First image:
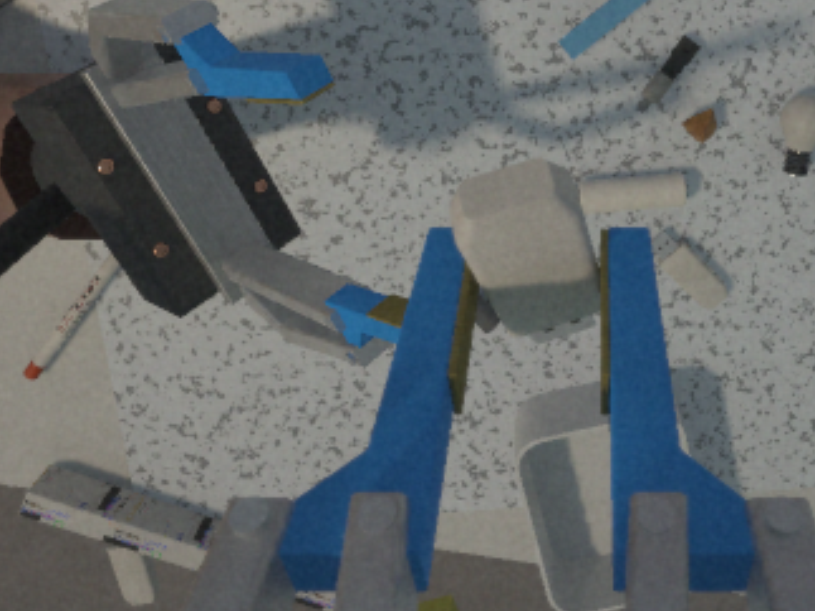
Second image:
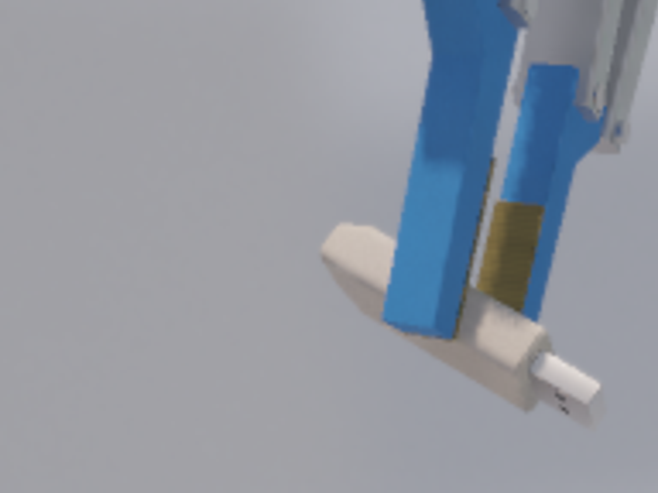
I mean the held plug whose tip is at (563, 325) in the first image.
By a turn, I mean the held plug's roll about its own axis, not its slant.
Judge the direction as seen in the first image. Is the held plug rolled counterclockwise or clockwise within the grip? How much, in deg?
15.8° counterclockwise

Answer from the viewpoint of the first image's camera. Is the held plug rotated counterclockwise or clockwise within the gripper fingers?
counterclockwise

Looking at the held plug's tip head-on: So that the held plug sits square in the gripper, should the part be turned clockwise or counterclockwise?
counterclockwise
